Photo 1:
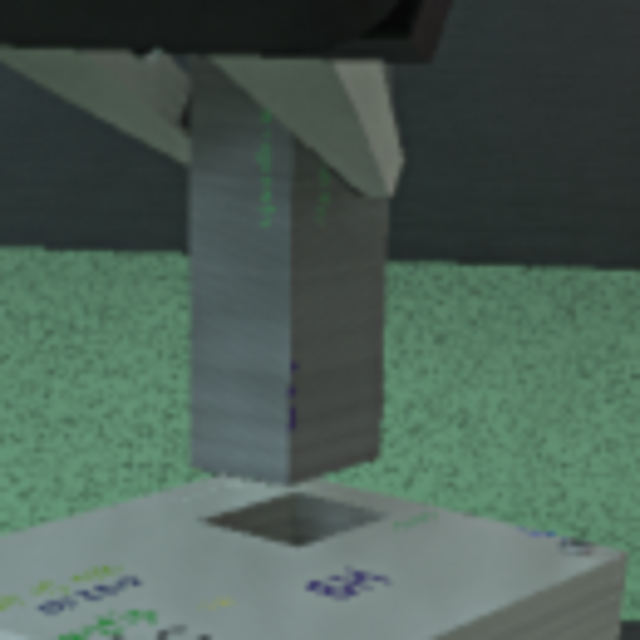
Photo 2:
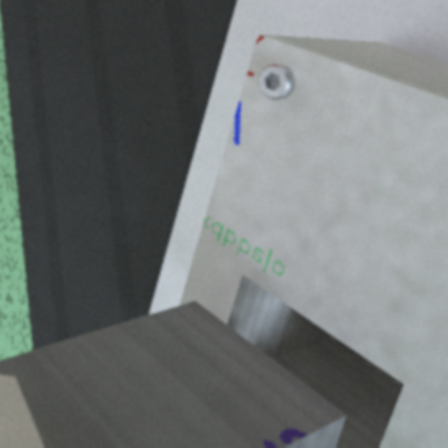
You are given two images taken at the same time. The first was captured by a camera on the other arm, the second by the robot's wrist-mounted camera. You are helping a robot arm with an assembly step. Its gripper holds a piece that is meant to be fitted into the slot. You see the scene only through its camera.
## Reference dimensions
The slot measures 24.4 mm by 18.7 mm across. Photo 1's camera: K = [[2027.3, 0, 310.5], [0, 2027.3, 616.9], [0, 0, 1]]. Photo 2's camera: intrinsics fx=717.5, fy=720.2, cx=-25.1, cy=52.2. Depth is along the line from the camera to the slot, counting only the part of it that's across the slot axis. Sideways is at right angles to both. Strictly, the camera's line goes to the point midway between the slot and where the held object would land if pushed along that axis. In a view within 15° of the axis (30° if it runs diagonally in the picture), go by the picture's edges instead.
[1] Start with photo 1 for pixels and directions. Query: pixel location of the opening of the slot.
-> (296, 518)
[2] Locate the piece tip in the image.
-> (287, 464)
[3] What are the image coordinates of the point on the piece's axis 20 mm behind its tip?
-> (288, 330)
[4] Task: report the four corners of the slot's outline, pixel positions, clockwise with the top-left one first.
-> (196, 521), (295, 491), (394, 515), (298, 548)
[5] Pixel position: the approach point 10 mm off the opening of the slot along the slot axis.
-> (300, 452)
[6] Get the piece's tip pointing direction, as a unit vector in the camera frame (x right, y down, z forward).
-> [-0.02, 0.96, 0.30]
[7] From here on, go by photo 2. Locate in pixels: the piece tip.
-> (247, 407)
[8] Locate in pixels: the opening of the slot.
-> (295, 381)
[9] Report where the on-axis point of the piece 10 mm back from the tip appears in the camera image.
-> (198, 429)
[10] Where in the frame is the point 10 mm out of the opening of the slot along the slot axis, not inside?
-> (250, 398)
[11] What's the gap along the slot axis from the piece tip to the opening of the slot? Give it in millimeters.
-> 7.3 mm
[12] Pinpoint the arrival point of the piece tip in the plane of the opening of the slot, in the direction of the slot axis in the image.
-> (280, 394)
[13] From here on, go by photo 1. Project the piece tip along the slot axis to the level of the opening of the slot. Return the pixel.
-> (284, 512)
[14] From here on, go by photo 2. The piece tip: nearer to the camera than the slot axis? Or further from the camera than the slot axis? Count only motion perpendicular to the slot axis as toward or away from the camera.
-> Further
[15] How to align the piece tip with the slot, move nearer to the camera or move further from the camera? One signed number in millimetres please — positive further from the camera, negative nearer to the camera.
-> -3.5
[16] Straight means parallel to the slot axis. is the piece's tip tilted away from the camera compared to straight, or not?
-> no
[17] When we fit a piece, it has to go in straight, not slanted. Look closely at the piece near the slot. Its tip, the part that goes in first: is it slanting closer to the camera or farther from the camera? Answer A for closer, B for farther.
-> A
